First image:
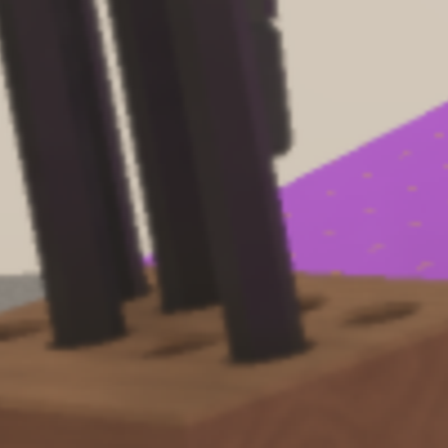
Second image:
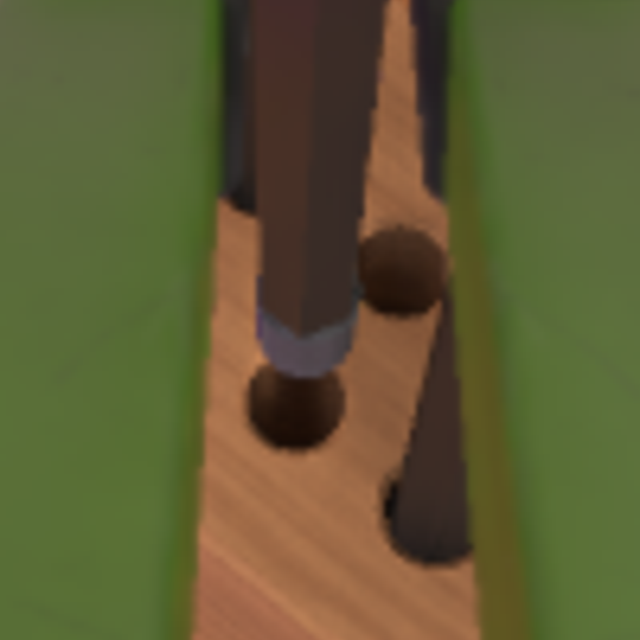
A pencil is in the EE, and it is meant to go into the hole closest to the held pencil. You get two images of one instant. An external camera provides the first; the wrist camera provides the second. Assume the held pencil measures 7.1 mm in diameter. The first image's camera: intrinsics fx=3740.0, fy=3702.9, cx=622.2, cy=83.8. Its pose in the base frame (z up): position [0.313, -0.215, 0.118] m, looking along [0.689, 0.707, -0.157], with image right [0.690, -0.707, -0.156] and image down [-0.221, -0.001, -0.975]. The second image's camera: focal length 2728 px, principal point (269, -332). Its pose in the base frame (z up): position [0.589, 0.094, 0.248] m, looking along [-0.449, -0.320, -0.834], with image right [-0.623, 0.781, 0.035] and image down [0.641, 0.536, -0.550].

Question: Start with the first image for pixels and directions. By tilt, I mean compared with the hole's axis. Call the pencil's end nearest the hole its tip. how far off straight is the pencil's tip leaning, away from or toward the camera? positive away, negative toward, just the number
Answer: -7°
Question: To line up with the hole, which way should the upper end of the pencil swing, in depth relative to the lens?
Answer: Toward the lens
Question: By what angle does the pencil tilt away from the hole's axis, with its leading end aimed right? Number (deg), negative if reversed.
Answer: -4
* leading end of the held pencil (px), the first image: (257, 159)
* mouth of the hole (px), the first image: (284, 307)
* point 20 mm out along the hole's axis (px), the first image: (248, 104)
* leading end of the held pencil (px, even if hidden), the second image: (305, 330)
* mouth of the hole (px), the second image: (296, 397)
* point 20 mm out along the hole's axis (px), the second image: (308, 303)
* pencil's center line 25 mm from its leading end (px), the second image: (310, 241)
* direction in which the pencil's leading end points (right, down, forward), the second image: [0.00, 0.44, 0.90]
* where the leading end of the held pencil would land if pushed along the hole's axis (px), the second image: (296, 397)
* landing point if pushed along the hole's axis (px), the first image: (284, 307)
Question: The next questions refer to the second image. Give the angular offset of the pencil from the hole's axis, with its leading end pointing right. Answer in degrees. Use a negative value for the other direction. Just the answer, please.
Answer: +1
